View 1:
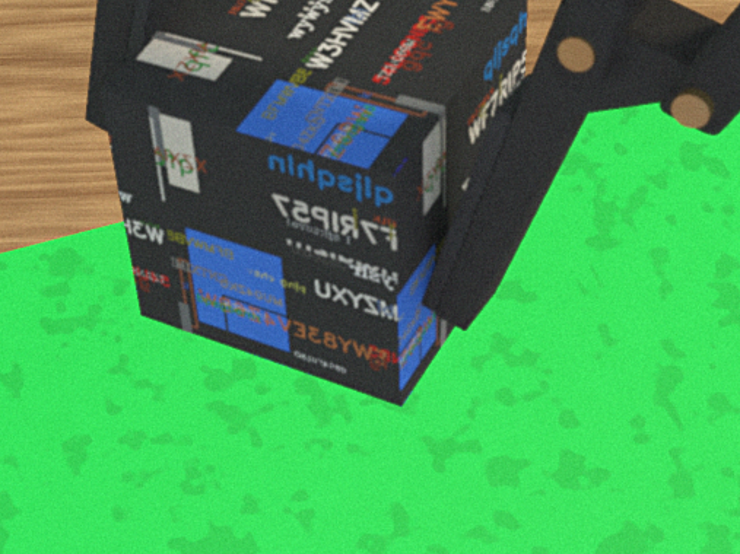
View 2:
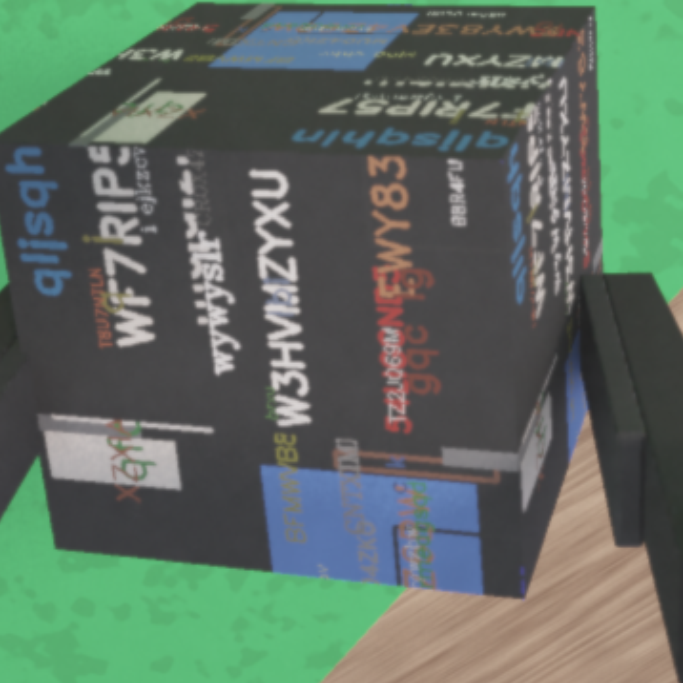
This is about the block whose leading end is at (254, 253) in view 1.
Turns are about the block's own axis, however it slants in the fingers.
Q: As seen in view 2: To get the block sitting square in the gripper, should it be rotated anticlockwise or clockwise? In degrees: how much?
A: anticlockwise, 14 degrees
